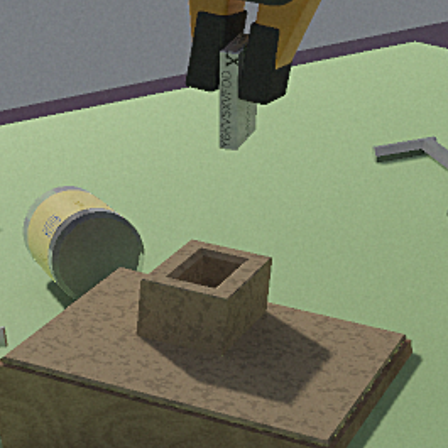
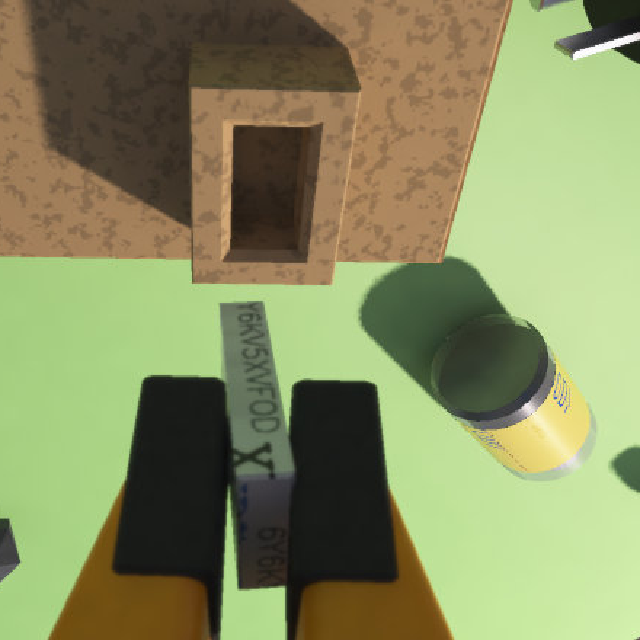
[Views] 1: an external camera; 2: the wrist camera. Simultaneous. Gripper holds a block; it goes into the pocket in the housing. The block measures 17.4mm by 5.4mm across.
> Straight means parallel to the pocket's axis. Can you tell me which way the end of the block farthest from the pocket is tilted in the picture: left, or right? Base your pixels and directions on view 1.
Left
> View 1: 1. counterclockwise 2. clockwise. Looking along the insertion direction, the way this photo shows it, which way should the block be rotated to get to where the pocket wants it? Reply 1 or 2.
2
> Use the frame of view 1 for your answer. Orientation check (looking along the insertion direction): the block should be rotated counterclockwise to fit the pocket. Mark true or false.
False
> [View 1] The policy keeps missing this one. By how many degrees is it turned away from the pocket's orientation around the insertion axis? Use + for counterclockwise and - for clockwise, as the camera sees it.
2°
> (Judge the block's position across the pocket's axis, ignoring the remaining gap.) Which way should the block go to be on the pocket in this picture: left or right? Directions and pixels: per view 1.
left
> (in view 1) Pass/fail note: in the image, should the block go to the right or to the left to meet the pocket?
To the left
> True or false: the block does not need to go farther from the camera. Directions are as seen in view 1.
False
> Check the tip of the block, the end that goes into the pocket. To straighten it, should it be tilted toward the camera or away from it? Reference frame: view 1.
Toward the camera
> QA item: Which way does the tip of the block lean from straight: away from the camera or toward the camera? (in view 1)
The tip leans 4° away from the camera.
